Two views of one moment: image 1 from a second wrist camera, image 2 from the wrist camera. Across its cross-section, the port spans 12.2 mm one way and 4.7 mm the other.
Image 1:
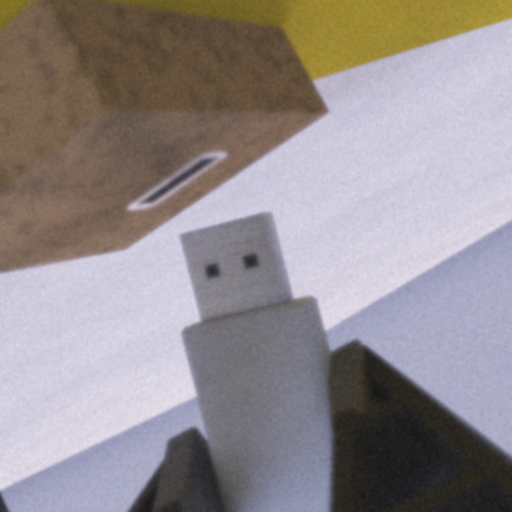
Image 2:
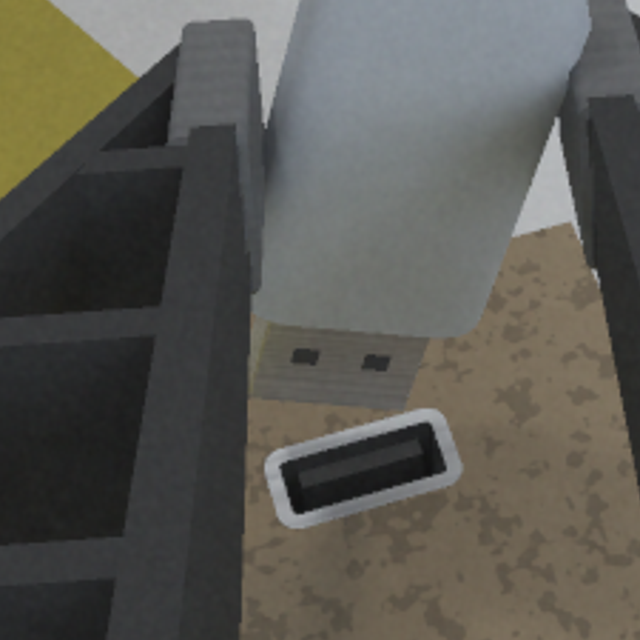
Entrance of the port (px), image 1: (177, 180)
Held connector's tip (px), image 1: (225, 222)
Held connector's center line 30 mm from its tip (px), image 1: (281, 445)
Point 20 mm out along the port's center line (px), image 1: (248, 316)
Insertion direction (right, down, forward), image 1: [-0.46, -0.87, 0.16]
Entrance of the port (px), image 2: (363, 467)
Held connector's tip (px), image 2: (324, 381)
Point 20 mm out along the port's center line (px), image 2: (346, 319)
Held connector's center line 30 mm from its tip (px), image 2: (411, 111)
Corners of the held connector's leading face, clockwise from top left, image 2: (245, 350), (400, 363), (404, 413), (246, 400)
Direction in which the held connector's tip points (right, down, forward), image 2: [-0.21, 0.74, 0.64]
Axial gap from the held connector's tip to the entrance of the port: 7.5 mm
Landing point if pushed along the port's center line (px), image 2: (331, 434)
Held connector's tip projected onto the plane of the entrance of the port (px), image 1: (199, 173)
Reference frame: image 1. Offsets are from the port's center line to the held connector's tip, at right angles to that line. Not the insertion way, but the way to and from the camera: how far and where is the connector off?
2.4 mm too far from the camera
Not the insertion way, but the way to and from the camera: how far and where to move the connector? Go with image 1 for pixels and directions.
2.4 mm closer to the camera
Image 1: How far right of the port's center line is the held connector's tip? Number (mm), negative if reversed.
3.0
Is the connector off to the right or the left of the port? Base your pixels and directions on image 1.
It's off to the right.
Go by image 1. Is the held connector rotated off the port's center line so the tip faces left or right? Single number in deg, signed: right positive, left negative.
13.8
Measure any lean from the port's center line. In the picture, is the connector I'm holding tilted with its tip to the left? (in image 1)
No
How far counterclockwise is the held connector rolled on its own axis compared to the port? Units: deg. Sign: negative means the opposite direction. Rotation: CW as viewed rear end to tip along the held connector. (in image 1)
-13.4
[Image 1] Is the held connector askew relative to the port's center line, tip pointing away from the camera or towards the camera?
Towards
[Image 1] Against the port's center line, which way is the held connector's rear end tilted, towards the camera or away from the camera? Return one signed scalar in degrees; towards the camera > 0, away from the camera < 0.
-8.0
